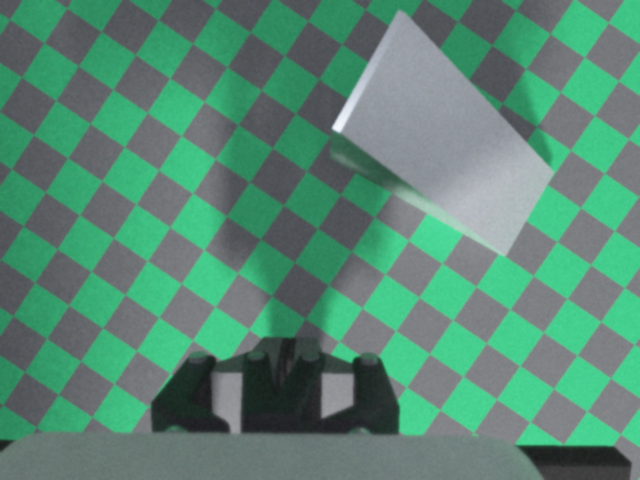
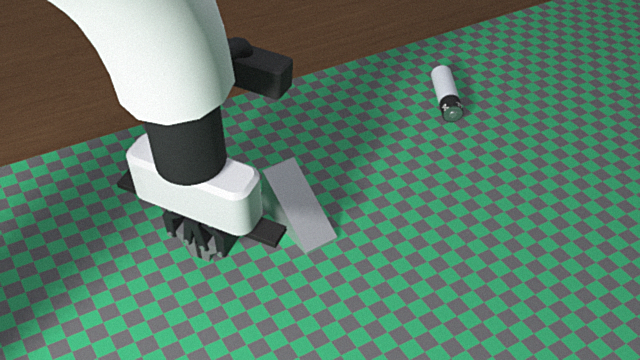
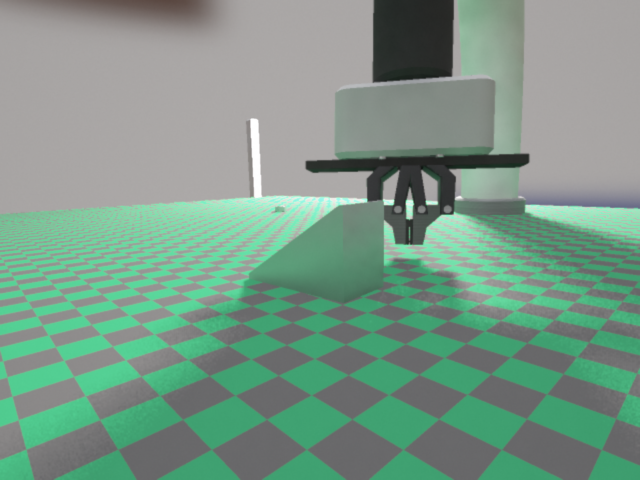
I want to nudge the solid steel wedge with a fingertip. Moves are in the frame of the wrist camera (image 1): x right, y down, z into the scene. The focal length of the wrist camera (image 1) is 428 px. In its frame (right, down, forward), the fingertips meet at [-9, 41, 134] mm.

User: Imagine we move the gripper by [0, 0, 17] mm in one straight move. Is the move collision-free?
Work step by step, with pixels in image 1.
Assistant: Path of the gripper's tip: [290, 372] to [293, 356]
Height above the table: 9 mm to -7 mm
After 8 mm, a finger hits the table at [290, 396].
Answer: No
